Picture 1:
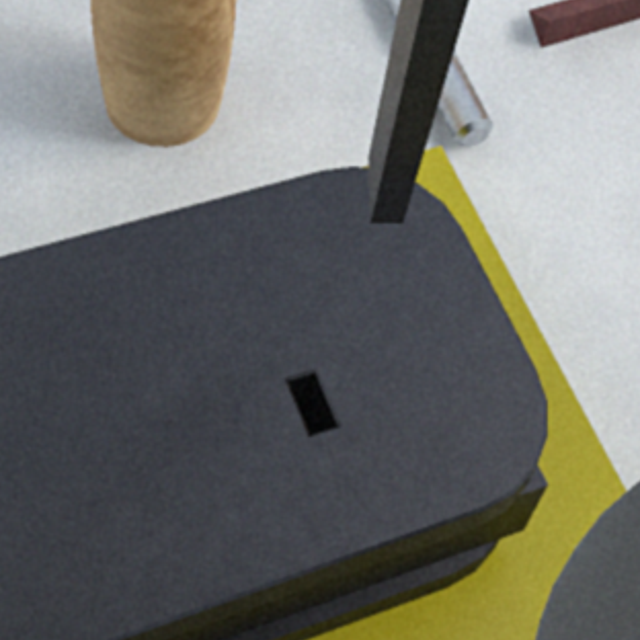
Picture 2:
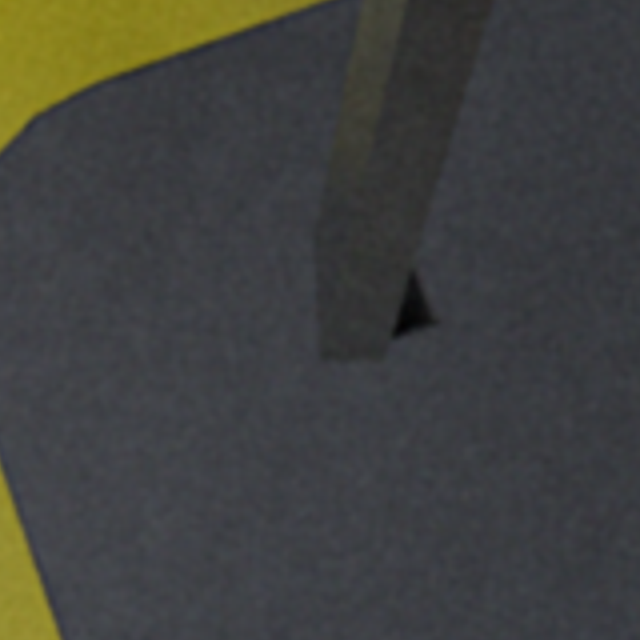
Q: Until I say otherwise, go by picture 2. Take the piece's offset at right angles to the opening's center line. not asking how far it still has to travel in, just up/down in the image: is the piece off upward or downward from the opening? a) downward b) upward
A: a

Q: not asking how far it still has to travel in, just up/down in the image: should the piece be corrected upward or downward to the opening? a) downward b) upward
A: b

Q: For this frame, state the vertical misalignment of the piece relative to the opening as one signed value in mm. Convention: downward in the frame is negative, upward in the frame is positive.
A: -6 mm

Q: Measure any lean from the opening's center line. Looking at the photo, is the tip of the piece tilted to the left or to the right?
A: To the left.

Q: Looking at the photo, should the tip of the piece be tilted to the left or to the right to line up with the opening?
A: To the right.

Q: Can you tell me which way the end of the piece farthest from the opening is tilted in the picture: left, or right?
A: Right

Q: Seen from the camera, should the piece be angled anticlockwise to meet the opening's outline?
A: Yes

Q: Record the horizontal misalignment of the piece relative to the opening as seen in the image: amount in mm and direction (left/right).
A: 5 mm left

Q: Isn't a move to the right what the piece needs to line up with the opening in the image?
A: Yes

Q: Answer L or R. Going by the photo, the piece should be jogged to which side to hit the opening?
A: R

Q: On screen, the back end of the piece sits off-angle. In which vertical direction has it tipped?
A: Up
